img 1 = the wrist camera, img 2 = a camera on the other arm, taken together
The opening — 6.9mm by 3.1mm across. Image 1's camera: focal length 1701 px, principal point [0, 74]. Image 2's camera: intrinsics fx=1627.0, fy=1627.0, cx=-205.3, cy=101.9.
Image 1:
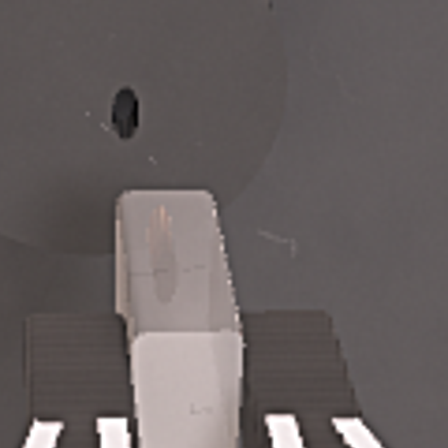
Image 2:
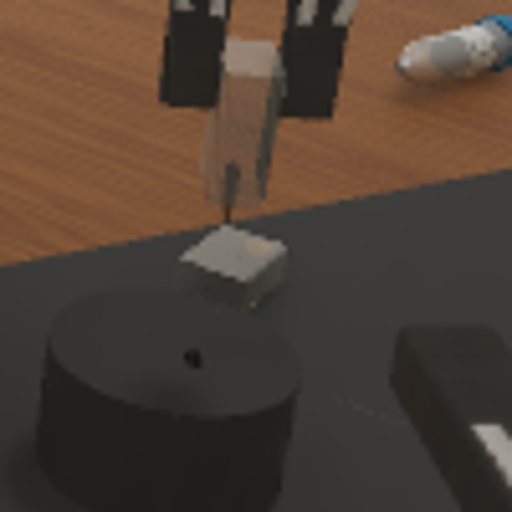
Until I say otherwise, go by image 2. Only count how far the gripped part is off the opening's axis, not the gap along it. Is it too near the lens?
No
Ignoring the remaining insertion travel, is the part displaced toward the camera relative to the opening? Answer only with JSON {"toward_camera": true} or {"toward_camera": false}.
{"toward_camera": false}
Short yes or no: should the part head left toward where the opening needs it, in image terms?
Yes
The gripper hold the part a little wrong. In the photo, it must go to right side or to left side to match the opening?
Left side
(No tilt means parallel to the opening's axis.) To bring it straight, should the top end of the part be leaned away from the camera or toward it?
Lean it 2 degrees away from the camera.
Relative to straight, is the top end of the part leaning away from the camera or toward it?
It leans 2 degrees toward the camera.
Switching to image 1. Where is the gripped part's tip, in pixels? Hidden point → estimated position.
[158, 230]
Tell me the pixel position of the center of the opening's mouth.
[125, 113]
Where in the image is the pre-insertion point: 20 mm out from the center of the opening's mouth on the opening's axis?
[137, 198]
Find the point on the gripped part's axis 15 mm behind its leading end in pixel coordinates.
[172, 317]
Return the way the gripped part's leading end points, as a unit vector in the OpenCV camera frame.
[0.00, -0.45, 0.89]
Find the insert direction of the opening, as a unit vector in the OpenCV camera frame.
[0.00, -0.42, 0.91]
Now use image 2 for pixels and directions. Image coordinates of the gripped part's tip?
[225, 213]
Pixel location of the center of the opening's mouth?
[194, 359]
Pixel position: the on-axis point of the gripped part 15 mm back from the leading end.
[239, 132]
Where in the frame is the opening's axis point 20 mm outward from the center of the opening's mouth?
[210, 255]
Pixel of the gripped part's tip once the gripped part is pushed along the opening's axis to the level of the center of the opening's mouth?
[202, 358]
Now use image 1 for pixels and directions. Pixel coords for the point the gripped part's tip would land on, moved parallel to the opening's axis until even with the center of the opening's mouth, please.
[139, 109]
